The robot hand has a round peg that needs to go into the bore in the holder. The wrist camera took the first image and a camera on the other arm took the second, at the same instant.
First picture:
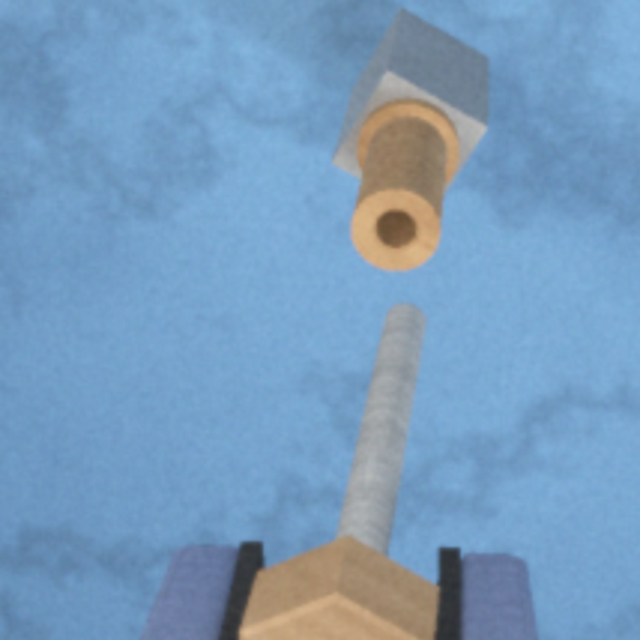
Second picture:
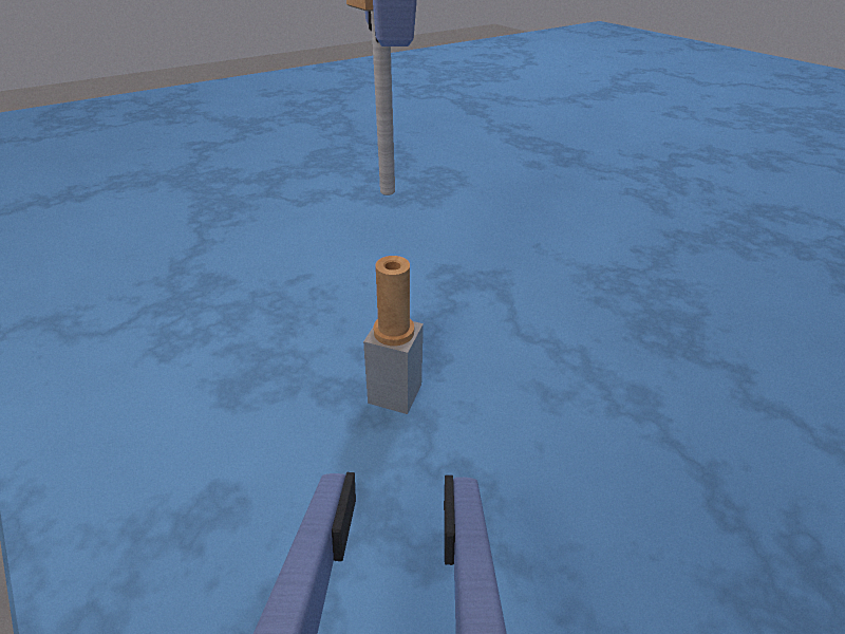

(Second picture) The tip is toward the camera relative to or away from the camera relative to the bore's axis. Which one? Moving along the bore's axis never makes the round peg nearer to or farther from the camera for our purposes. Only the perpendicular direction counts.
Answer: away
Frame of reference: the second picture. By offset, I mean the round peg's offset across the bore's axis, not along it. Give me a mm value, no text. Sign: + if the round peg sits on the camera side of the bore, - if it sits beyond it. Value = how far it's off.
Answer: -3.1
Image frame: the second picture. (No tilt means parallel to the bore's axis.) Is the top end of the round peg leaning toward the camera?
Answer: Yes
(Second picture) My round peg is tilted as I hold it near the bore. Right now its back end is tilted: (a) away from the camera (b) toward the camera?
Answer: b
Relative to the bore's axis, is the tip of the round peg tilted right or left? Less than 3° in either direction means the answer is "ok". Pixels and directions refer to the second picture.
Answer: ok
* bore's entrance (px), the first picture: [395, 230]
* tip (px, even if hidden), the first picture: [405, 319]
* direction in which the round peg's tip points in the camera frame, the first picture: [0.09, -0.33, 0.94]
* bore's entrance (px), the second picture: [392, 264]
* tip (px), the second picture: [387, 192]
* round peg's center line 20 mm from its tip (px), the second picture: [385, 138]
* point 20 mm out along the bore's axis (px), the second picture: [391, 219]
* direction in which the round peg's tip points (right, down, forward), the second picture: [-0.01, 0.75, 0.66]
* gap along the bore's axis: 29.0 mm
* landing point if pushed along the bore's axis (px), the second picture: [389, 260]
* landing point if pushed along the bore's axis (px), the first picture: [417, 226]
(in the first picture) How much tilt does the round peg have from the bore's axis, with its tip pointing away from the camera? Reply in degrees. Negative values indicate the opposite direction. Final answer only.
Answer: +1
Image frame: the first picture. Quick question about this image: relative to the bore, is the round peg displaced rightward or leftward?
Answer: It's displaced rightward.
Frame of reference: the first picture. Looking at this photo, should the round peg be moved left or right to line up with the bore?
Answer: It should be moved left.
